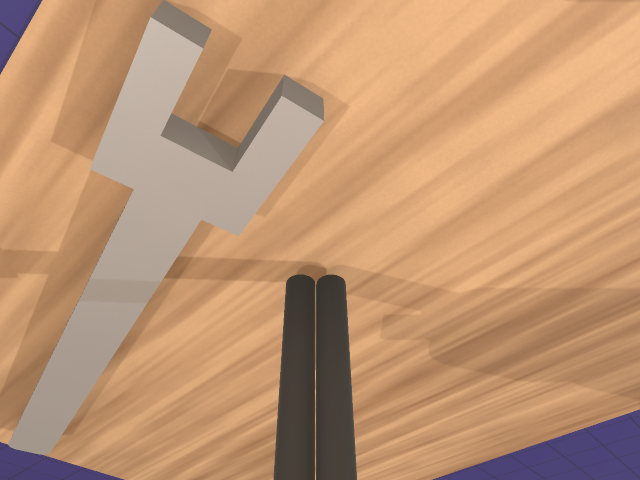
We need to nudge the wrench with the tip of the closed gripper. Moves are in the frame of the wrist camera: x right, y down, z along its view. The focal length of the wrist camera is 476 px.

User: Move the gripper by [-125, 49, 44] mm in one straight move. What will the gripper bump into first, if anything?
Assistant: The wrench

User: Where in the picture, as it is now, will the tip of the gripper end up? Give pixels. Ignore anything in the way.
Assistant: [2, 394]
